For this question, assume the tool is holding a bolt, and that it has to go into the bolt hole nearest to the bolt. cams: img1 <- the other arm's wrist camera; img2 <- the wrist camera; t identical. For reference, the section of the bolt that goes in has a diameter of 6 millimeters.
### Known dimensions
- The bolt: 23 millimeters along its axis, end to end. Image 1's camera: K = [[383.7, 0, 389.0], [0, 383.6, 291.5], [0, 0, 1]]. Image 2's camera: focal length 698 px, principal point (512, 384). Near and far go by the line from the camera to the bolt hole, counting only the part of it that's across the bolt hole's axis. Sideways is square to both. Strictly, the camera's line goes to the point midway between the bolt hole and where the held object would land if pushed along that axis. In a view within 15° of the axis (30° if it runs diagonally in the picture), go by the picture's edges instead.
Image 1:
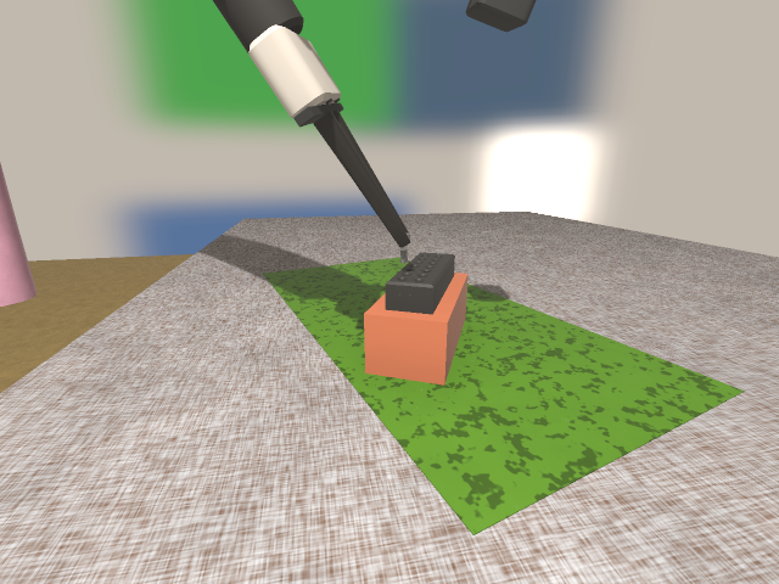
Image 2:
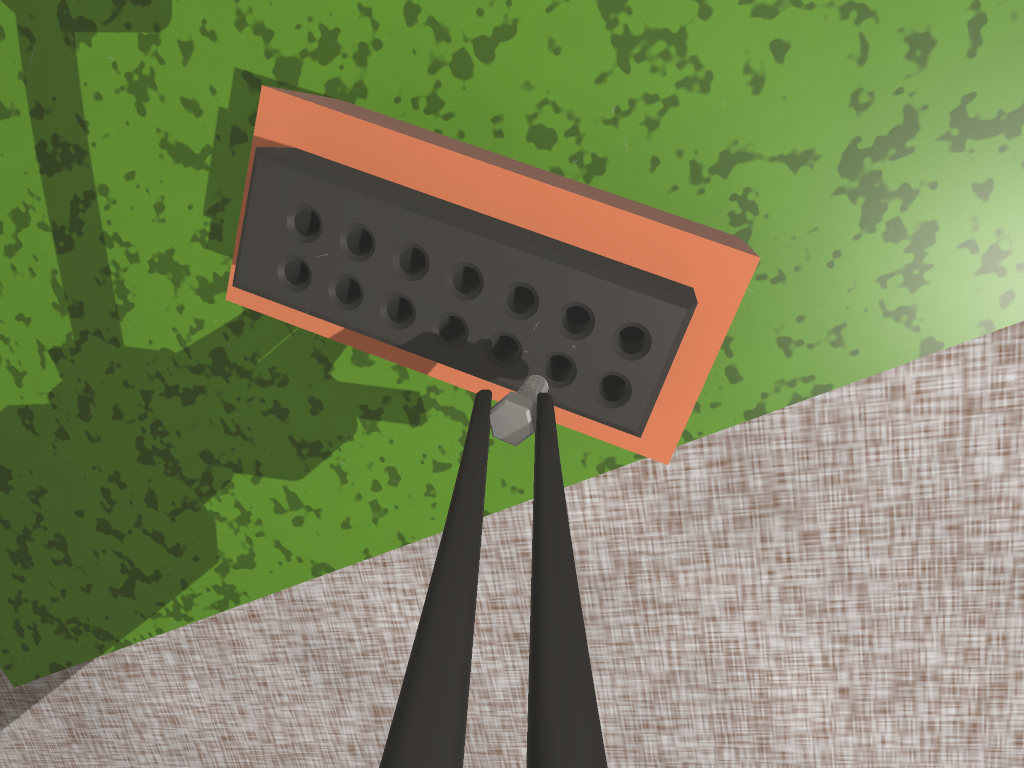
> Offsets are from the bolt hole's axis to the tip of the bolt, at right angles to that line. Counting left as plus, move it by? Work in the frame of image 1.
-1.9 mm
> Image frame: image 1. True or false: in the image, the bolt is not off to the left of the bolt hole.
False
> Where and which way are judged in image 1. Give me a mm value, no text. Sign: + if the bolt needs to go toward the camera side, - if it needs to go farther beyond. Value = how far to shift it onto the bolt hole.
3.7
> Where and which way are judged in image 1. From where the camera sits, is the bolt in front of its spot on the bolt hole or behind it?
behind
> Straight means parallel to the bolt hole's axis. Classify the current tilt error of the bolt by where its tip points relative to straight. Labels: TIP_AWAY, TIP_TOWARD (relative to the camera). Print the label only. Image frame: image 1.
TIP_TOWARD
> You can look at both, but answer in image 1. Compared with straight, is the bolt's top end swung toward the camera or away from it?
The top end is swung away from the camera.
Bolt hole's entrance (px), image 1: (406, 274)
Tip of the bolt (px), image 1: (404, 262)
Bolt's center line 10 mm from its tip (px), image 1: (403, 250)
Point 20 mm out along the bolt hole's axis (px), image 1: (406, 249)
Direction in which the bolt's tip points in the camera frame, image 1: [0.05, 0.98, 0.22]
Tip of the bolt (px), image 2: (536, 386)
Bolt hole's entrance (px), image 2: (557, 370)
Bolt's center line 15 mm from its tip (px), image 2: (520, 409)
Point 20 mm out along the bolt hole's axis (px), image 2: (546, 395)
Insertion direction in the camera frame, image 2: [0.19, -0.30, 0.93]
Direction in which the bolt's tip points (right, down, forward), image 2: [0.28, -0.34, 0.90]
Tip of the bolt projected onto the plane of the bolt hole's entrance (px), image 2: (542, 375)
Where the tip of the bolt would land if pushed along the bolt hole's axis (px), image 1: (404, 272)
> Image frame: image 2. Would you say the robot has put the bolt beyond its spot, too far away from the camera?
Yes
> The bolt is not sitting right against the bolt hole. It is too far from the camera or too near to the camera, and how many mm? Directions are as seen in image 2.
Too far from the camera, by 3.1 mm.
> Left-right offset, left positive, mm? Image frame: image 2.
2.9 mm
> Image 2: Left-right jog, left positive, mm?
-2.9 mm
